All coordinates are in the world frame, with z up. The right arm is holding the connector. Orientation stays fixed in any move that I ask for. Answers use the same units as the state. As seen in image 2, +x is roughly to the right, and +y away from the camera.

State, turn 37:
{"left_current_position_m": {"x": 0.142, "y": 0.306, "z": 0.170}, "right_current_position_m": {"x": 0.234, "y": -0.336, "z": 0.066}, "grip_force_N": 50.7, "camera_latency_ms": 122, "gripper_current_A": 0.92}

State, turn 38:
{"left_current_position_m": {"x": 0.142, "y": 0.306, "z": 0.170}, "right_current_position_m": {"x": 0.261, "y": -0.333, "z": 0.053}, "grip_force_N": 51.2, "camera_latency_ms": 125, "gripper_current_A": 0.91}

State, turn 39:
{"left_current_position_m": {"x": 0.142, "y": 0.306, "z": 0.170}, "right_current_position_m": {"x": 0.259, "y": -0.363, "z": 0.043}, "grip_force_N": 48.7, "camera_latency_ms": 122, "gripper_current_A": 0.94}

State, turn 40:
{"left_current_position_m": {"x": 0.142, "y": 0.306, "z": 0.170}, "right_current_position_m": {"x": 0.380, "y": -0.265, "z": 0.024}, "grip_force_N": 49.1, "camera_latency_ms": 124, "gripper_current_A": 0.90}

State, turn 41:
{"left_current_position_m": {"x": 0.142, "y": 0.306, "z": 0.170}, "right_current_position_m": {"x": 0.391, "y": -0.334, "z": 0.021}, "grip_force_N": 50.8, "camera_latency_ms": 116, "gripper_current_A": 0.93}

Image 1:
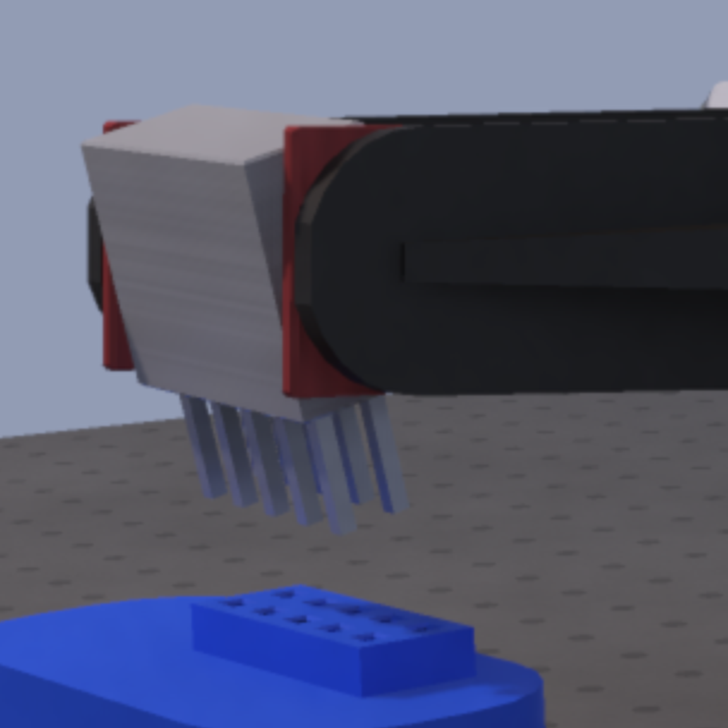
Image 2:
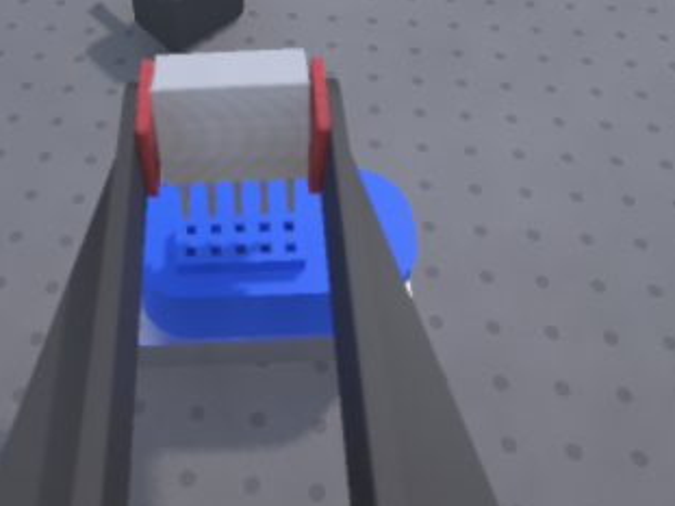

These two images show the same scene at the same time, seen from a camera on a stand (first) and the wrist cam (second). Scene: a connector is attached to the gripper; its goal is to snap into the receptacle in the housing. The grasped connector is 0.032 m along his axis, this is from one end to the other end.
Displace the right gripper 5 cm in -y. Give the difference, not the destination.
{"x": 0.000, "y": -0.050, "z": 0.000}
